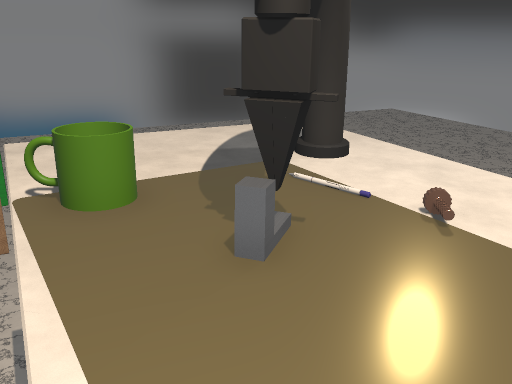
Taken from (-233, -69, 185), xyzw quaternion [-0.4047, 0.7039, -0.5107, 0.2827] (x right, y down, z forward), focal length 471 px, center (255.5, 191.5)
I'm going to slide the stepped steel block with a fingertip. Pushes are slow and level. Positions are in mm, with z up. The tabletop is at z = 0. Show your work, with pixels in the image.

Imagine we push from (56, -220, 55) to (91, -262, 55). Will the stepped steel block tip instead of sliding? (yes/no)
Center of mass: (259, 221)
Path: (228, 218) to (253, 195)
The push is 55 mm up, and the edge of the base is 60 mm past the center of mass.
Tipping takes table friction over about 1.1, and most tables have less.
Answer: no
